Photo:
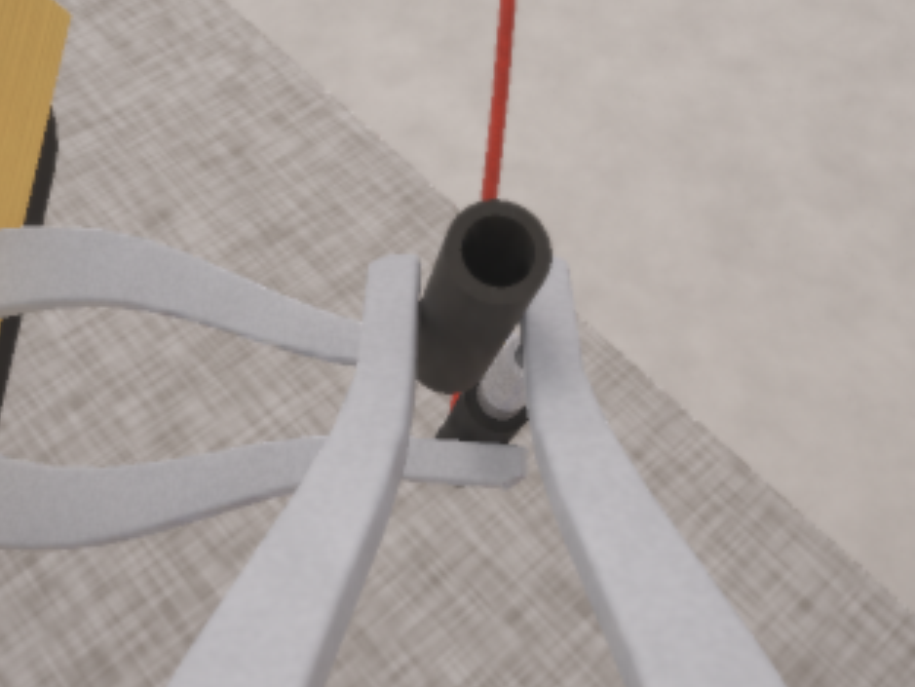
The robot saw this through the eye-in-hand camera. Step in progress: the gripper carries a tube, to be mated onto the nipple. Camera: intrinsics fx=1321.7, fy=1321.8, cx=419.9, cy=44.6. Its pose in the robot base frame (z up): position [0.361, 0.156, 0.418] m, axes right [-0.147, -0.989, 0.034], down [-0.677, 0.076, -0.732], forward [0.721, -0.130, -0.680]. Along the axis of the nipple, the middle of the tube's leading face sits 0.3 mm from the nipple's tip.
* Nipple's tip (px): [527, 356]
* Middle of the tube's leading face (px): [447, 351]
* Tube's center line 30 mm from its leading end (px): [495, 256]
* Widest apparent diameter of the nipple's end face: 44 px
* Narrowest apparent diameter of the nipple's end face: 41 px
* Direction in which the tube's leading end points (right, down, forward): [-0.11, 0.46, 0.88]
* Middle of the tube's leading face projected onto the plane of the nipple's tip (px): [447, 352]
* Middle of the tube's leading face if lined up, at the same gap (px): [528, 356]
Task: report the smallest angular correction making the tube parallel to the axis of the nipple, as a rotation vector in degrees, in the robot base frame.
[-2, -1, -1]
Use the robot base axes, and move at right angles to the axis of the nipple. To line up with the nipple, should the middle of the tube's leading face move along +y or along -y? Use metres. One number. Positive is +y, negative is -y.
-0.0080
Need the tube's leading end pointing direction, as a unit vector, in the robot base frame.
[0.34, 0.03, -0.94]
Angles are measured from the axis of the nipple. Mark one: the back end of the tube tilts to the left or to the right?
right
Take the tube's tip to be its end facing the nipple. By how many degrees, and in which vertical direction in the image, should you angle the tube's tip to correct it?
2° up
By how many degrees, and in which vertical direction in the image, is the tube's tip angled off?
2° down
